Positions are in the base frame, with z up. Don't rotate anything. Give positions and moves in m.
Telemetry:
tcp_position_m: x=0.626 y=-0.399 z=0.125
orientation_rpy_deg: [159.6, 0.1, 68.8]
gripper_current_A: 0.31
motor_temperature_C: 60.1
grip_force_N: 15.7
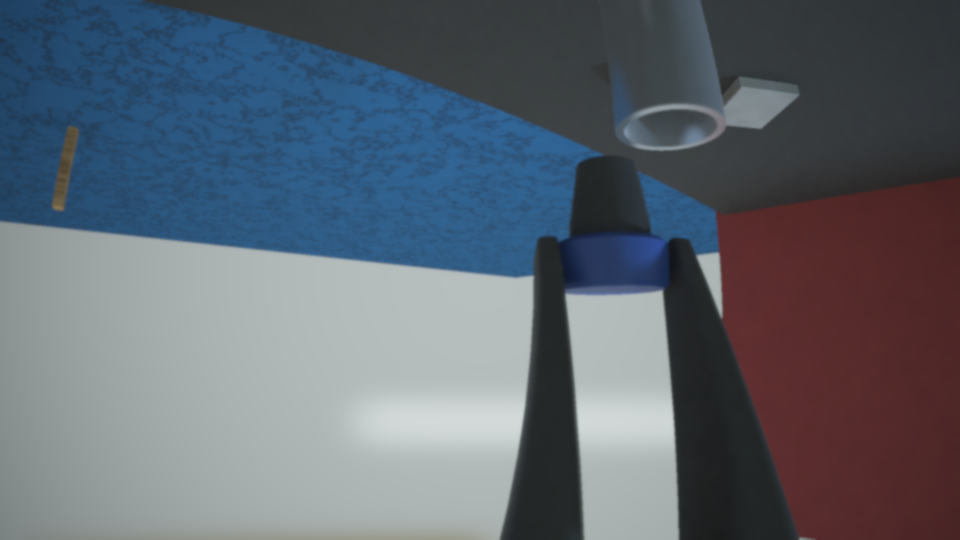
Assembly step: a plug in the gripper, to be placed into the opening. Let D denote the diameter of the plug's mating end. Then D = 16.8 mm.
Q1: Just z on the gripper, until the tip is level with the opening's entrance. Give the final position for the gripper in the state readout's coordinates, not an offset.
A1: x=0.626 y=-0.399 z=0.123
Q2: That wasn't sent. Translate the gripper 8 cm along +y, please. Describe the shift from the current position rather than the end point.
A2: x=0.000 y=0.080 z=0.000
